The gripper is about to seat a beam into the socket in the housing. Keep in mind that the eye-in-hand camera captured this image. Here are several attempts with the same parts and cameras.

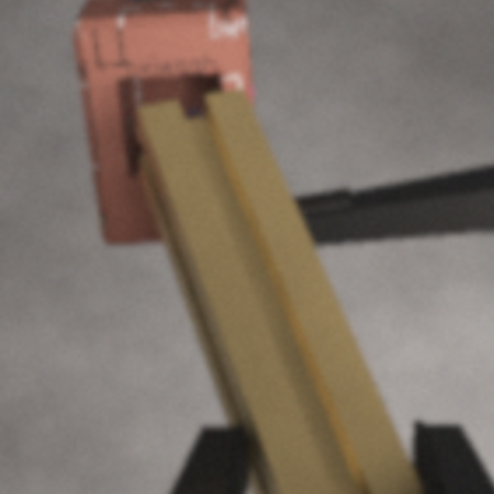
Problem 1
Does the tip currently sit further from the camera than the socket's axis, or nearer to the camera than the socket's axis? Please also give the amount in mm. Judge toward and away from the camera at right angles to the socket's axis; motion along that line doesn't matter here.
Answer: Nearer, 2.2 mm
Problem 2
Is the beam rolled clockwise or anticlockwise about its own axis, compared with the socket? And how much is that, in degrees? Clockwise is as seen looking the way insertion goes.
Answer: Clockwise, 2°
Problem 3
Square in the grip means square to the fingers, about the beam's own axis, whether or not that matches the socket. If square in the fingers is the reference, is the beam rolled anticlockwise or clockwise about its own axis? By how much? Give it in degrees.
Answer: Clockwise, 6°

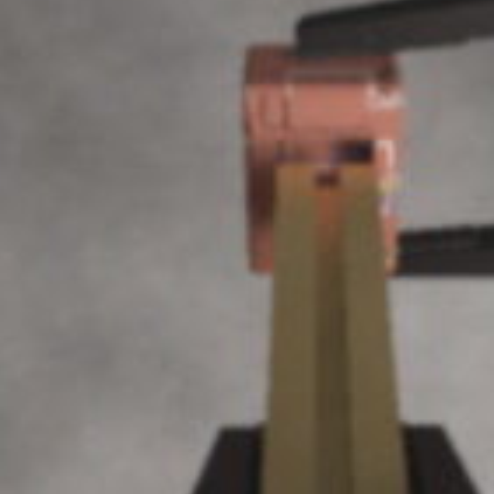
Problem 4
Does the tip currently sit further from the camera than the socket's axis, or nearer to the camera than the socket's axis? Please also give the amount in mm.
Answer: 0.0 mm
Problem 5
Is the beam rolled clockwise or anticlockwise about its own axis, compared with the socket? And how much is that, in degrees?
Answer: 0°
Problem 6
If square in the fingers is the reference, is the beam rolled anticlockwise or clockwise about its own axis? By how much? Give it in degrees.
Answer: 0°

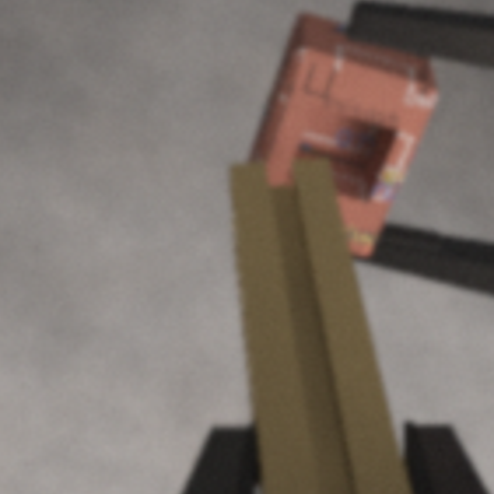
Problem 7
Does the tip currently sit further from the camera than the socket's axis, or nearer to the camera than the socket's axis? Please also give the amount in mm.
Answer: Nearer, 4.4 mm
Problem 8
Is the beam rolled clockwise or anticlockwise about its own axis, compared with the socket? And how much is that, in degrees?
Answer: Anticlockwise, 18°
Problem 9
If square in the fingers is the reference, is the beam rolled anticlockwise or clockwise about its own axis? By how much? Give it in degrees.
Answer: 0°

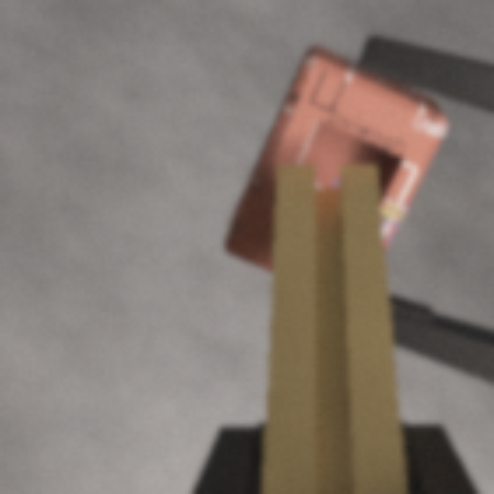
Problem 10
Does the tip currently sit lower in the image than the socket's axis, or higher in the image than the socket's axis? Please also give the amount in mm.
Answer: Lower, 2.3 mm
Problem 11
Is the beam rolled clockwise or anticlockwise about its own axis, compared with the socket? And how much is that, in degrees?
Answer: Anticlockwise, 24°
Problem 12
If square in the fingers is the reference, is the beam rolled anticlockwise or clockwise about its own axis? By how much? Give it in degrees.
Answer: 0°

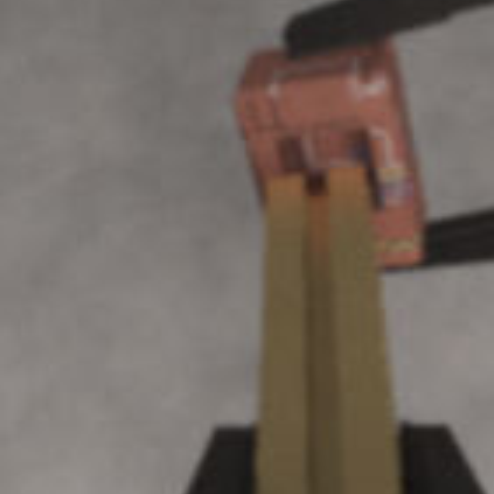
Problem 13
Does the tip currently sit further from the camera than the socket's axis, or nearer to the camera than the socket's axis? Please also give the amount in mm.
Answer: Further, 2.5 mm
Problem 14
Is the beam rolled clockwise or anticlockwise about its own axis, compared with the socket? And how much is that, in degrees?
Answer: Clockwise, 2°
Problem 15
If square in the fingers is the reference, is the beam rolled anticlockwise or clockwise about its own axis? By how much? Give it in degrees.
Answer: Anticlockwise, 10°

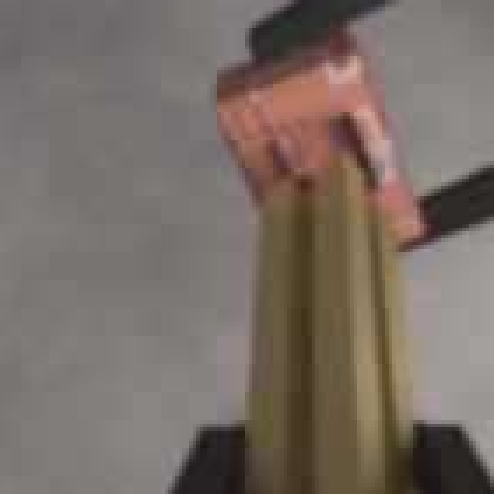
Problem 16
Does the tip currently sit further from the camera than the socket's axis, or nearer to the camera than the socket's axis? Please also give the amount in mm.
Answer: 0.0 mm
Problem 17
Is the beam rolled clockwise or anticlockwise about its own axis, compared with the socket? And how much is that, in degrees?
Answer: Anticlockwise, 11°
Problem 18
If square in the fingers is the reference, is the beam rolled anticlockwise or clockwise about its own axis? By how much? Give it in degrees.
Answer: Anticlockwise, 32°
